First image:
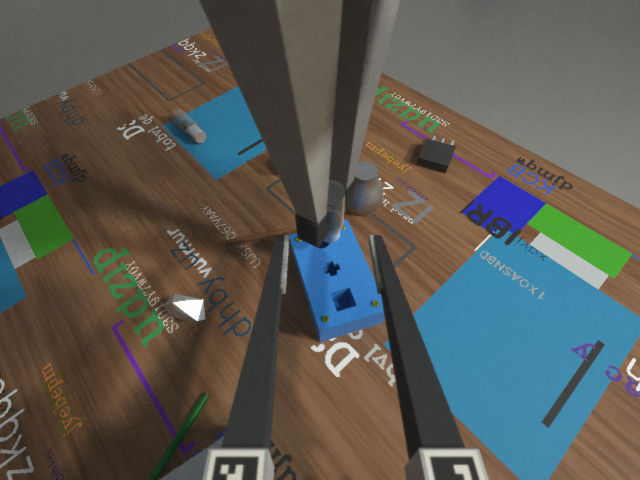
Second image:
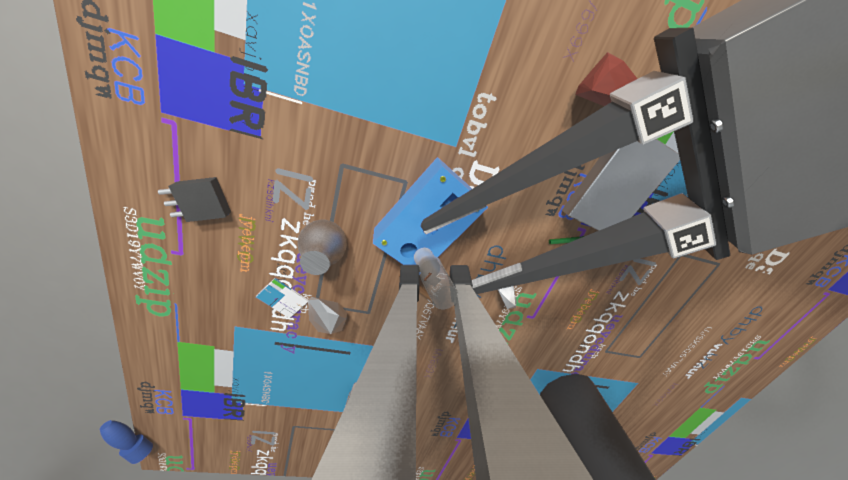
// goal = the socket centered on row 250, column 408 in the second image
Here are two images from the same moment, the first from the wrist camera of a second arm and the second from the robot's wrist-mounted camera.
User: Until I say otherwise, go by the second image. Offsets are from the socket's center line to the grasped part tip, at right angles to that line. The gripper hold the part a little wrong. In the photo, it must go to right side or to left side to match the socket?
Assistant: Left side
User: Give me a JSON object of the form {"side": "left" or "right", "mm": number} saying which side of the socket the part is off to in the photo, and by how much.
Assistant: {"side": "right", "mm": 8.6}
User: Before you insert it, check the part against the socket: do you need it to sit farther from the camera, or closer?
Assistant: Farther
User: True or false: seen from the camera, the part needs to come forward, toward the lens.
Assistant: False
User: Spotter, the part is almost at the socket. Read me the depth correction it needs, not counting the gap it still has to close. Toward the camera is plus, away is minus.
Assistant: -10.0 mm
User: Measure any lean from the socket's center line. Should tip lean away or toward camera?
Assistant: toward
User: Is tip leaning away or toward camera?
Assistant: away
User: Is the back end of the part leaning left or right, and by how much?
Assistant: Right, 9°
